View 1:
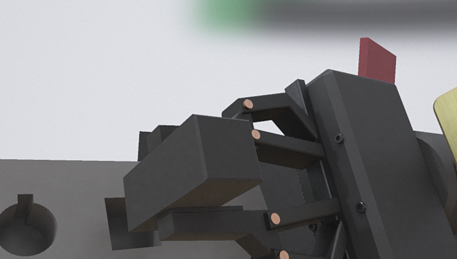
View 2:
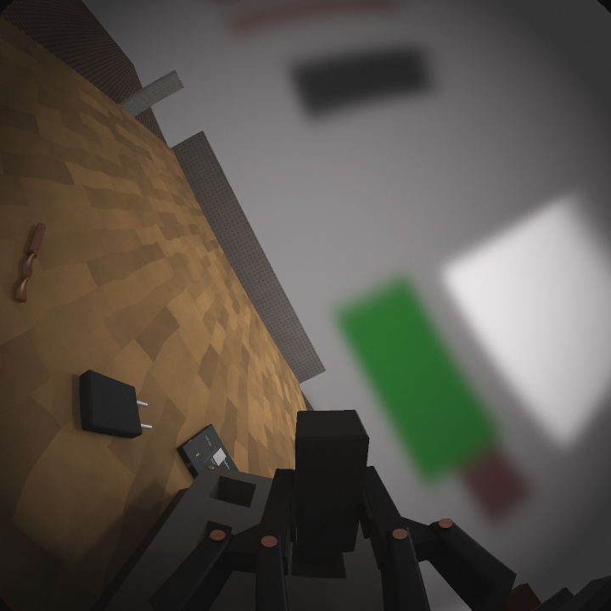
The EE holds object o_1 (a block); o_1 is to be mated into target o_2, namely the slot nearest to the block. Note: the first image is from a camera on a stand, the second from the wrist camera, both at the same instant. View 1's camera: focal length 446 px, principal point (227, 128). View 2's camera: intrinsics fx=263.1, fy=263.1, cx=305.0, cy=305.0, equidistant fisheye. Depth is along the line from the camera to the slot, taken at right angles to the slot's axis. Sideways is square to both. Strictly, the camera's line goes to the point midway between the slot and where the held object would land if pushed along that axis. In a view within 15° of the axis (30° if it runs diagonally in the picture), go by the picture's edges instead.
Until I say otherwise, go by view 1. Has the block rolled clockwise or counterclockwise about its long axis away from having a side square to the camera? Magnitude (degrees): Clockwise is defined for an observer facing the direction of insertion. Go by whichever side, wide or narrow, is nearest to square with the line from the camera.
clockwise, 31°
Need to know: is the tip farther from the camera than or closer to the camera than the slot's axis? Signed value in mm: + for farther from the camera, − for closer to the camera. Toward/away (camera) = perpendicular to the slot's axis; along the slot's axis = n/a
-0.8
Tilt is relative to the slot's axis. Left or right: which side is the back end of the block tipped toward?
Right
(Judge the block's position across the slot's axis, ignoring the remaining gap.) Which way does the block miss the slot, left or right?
right
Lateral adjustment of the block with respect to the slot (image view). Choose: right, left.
Left
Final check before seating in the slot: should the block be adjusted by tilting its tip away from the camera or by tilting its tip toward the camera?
It should be adjusted by tilting its tip 6° toward the camera.
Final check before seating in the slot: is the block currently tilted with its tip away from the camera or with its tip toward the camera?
It is tilted with its tip 6° away from the camera.
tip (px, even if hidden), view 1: (150, 204)
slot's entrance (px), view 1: (135, 221)
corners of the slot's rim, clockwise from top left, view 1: (104, 197), (155, 196), (166, 245), (112, 250)
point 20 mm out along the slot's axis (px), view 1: (150, 201)
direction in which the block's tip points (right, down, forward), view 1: [-0.55, 0.42, 0.72]
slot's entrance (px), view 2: (318, 559)
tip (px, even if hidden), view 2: (324, 536)
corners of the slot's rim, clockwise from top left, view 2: (292, 539), (340, 543), (346, 578), (291, 575)
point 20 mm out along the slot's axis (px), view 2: (327, 535)
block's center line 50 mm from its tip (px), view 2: (328, 452)
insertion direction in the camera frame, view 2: [-0.18, 0.98, -0.04]
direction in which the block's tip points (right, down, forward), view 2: [0.00, 1.00, 0.00]
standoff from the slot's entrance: 19.4 mm
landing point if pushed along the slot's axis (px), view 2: (315, 558)
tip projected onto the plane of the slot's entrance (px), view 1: (135, 223)
